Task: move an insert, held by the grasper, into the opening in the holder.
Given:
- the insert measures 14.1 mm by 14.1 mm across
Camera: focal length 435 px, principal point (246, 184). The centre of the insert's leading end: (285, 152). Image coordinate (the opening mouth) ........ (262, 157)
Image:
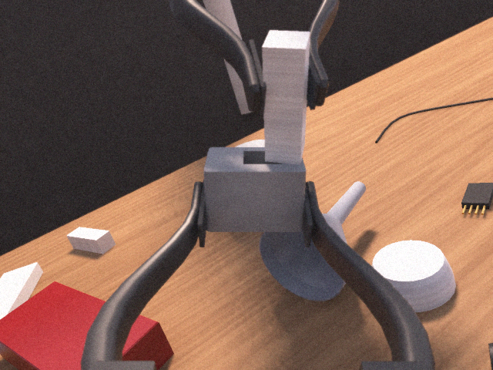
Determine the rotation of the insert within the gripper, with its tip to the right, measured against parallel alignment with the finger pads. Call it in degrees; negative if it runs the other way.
3
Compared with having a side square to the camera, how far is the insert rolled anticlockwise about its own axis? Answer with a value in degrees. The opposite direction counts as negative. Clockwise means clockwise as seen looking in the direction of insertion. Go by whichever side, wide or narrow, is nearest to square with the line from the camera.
-8
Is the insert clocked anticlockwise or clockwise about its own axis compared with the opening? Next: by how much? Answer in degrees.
13° clockwise
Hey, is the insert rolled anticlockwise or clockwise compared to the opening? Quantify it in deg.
13° clockwise
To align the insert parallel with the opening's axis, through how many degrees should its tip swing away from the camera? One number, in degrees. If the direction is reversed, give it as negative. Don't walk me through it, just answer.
-16
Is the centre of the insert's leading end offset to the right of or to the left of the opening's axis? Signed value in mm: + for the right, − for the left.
9.4
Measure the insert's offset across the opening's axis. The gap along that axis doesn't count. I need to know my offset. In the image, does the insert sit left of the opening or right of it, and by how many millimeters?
Right of it, 9.4 mm
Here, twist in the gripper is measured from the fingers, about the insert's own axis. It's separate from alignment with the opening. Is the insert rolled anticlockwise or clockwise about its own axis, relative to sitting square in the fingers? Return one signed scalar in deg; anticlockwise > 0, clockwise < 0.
-22
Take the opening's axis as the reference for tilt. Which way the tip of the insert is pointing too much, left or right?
It points too much to the right.
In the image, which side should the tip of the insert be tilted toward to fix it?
Left
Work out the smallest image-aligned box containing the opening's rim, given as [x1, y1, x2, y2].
[243, 150, 281, 164]
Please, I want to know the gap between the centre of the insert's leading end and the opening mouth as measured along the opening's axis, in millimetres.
2.4
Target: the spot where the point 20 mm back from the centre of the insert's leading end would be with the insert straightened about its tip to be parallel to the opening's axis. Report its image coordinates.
(287, 103)
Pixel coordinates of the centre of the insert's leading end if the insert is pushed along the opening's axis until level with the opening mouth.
(285, 157)
